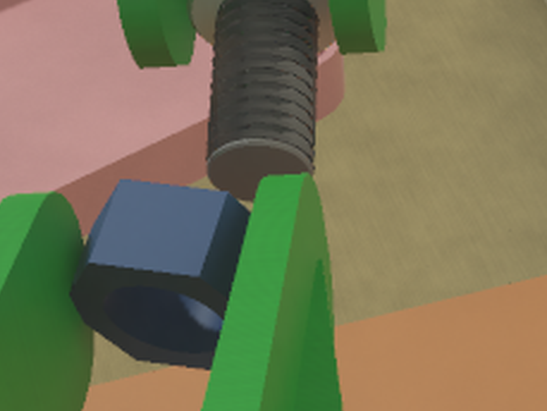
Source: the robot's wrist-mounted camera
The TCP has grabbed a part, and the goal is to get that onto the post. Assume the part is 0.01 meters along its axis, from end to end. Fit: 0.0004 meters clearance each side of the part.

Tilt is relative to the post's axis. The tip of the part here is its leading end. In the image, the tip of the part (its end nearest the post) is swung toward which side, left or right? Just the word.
right
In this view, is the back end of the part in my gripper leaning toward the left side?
Yes
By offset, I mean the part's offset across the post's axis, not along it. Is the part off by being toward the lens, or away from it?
Toward the lens, 4.2 mm.
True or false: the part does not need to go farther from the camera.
False
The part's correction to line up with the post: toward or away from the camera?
Away
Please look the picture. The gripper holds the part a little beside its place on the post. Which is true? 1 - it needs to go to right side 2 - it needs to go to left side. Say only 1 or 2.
1
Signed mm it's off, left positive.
6.3 mm
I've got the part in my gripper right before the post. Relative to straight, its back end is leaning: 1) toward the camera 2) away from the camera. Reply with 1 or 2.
2
